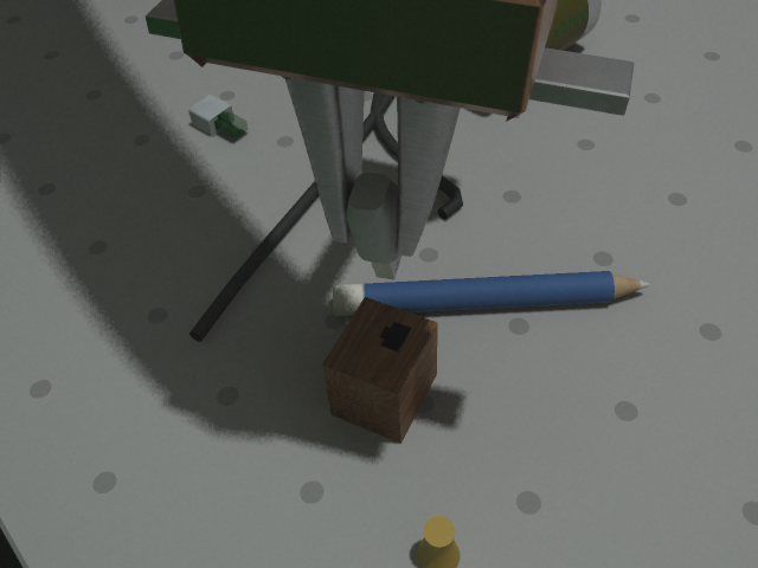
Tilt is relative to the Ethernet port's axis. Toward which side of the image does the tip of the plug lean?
Right
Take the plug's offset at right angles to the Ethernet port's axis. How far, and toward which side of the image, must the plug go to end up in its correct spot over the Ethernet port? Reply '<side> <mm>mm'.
right 0.9mm
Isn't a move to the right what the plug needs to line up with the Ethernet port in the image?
Yes
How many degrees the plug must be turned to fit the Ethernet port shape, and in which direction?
9° clockwise
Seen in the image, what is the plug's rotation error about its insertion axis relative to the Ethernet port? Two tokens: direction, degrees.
anticlockwise 9
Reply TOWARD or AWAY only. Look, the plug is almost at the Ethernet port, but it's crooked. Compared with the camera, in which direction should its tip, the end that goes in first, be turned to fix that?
TOWARD
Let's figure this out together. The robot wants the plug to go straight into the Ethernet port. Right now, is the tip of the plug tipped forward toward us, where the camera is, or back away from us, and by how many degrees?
Back away from us, 7 degrees.
